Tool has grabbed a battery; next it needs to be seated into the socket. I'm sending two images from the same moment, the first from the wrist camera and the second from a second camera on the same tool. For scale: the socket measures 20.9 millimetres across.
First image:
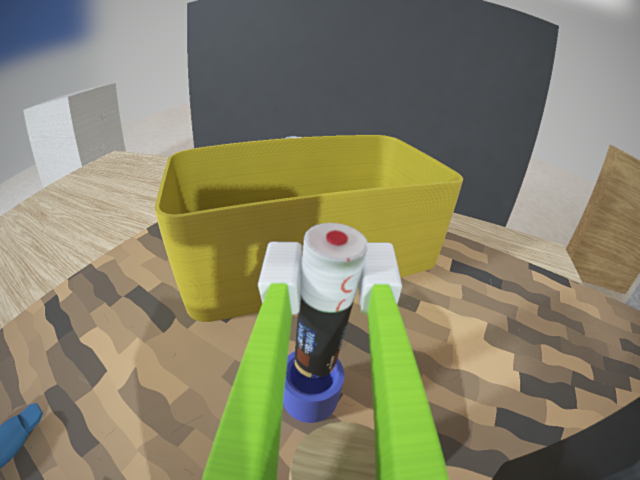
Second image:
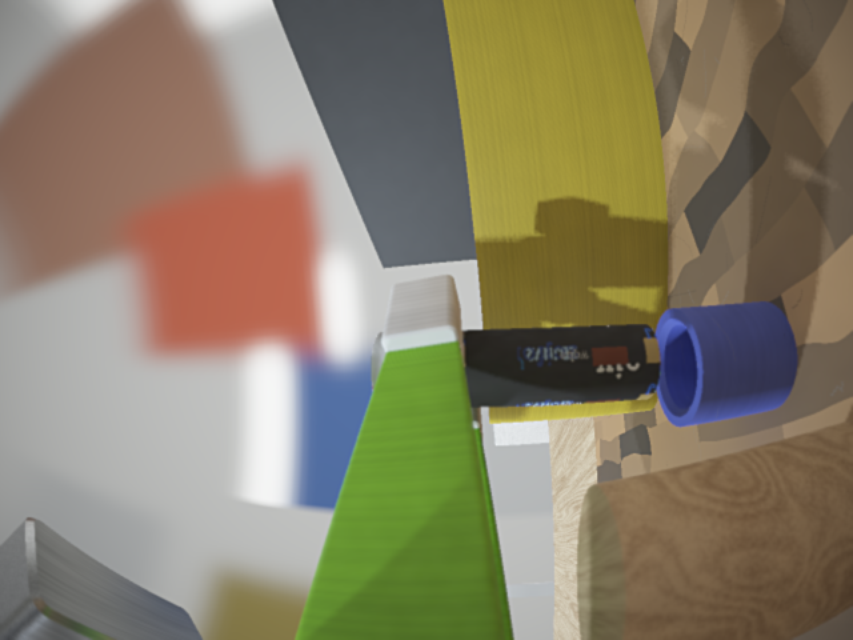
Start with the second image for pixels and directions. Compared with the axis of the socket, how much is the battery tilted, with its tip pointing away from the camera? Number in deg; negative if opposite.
2.1
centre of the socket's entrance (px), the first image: (312, 372)
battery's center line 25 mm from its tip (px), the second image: (548, 366)
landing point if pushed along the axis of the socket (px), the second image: (672, 358)
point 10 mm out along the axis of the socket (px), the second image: (638, 371)
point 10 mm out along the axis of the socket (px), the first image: (313, 361)
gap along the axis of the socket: 7.5 mm
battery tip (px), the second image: (646, 361)
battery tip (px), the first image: (315, 360)
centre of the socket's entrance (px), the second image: (674, 367)
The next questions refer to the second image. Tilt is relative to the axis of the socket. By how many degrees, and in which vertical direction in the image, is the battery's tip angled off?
1.9° down
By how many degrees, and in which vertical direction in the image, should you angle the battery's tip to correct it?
1.9° up
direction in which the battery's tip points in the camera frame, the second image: [0.99, -0.03, -0.15]
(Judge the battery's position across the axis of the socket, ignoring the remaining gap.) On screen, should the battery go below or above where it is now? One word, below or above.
below
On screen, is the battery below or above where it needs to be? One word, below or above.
above
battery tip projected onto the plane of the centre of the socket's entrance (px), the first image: (314, 368)
